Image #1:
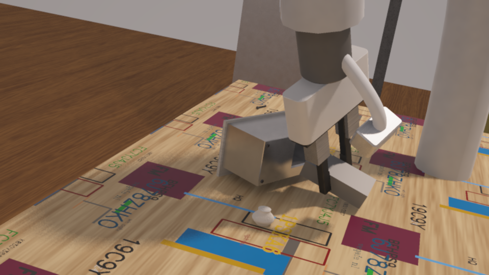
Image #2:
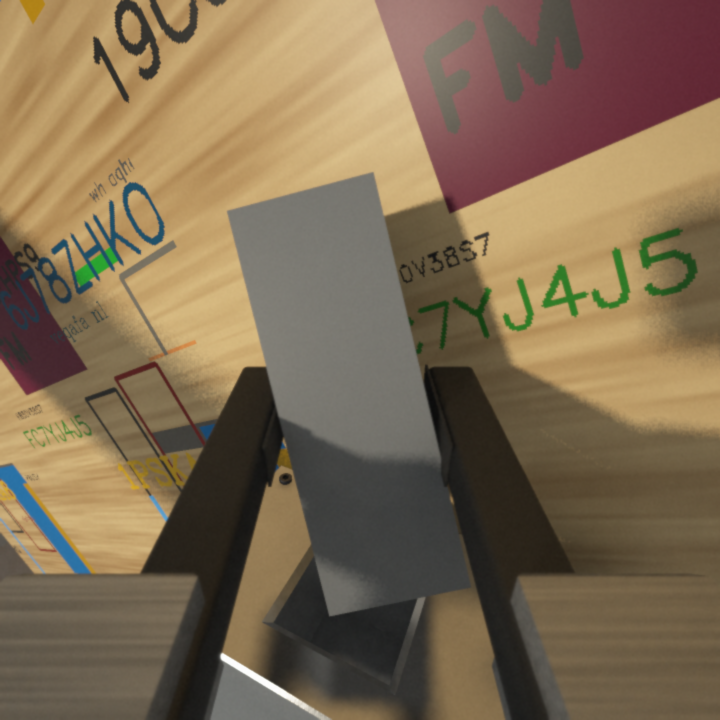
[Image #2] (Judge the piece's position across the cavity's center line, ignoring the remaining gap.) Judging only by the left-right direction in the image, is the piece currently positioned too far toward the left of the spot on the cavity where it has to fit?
No
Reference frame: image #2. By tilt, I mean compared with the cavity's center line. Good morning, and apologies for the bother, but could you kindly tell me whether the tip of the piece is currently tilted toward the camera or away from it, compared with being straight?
Toward
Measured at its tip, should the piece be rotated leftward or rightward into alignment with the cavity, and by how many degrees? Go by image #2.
Leftward, 19°
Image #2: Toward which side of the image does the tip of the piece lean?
Right
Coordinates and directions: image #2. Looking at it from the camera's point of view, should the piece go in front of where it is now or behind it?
behind
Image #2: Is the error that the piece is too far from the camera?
No
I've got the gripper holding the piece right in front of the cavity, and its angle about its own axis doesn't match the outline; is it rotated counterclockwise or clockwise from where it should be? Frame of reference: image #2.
It's rotated 24° counterclockwise from where it should be.
